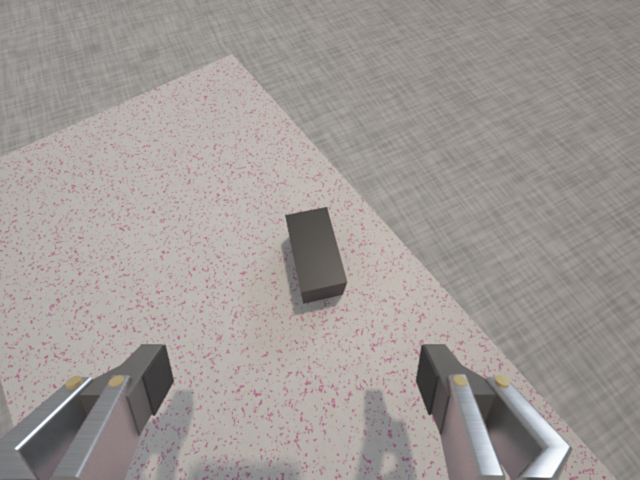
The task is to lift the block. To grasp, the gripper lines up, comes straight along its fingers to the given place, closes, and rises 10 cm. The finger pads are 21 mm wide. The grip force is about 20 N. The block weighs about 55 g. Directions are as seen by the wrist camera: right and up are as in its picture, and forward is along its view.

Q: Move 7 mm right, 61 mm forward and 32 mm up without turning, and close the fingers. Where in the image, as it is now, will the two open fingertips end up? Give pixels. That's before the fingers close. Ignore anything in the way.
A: (228, 274) and (397, 275)

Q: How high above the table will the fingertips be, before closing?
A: 35 mm

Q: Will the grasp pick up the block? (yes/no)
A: yes

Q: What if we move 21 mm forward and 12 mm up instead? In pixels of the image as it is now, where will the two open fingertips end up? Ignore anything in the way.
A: (191, 323) and (404, 323)

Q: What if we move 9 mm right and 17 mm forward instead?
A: (206, 348) and (425, 348)
